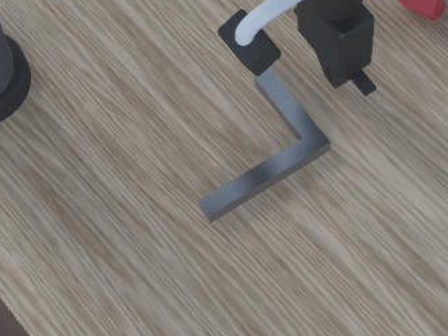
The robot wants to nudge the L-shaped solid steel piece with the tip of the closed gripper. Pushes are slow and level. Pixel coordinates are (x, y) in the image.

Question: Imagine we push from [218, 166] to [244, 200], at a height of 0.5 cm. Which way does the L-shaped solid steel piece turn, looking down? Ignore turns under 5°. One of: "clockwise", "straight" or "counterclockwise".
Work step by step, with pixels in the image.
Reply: In the image, it goes mostly down.
The center of mass is at [273, 148].
The push's line passes left of the center of mass.
Pushing down, left of the center of mass, turns it counterclockwise.
Answer: counterclockwise
